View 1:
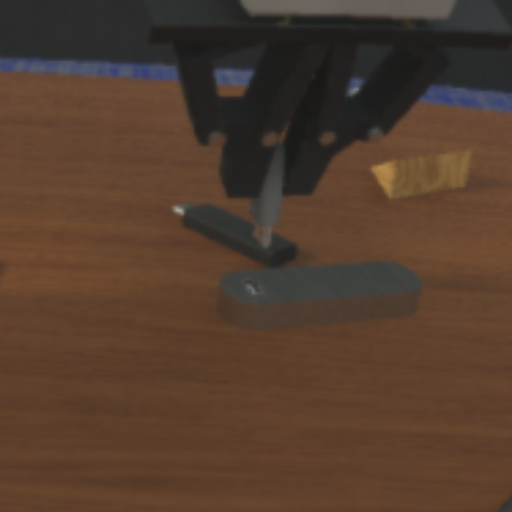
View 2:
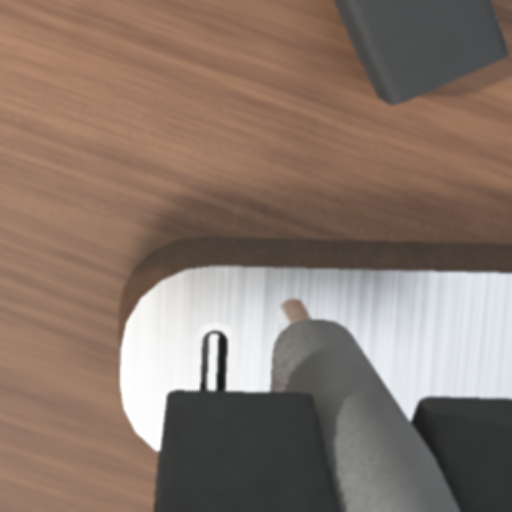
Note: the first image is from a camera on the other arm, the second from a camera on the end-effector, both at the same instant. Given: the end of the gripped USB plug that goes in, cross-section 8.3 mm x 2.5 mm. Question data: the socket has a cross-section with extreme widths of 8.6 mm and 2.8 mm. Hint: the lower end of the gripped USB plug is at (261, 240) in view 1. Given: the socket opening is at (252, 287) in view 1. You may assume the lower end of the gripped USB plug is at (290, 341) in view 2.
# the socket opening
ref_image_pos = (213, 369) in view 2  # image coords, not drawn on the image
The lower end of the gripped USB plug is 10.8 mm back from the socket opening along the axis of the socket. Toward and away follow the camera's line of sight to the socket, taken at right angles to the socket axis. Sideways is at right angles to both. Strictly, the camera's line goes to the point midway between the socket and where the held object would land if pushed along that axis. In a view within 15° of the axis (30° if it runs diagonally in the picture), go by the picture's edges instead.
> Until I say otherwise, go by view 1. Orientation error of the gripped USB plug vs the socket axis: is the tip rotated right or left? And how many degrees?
0.0°
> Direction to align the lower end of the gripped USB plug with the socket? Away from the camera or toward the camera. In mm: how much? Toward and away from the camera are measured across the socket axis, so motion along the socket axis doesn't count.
9.6 mm toward
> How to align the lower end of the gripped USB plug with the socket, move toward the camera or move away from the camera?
toward
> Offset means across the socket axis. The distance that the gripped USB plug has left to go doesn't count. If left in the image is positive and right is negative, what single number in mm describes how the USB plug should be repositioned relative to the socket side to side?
+1.0 mm
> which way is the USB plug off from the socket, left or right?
right
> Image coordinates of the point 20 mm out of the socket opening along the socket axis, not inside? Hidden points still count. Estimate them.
(259, 224)
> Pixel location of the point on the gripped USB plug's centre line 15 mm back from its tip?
(266, 193)
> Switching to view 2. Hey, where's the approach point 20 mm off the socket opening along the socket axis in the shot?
(251, 492)
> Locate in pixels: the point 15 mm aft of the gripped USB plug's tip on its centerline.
(339, 438)
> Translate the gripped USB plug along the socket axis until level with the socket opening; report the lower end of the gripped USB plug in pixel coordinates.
(265, 291)
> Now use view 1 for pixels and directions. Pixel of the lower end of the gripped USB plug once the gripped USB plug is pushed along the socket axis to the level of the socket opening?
(257, 273)
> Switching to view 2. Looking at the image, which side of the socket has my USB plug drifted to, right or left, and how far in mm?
Right, 7.7 mm
